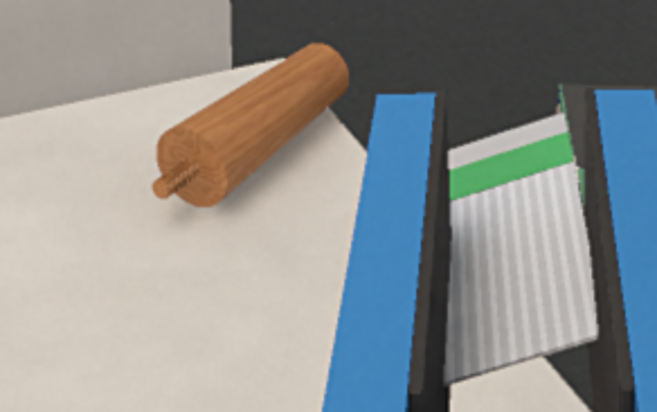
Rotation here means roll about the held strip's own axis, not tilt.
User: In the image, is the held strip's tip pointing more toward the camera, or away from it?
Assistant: away
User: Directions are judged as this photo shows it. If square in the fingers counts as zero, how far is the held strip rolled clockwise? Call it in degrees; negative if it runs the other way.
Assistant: -17.7
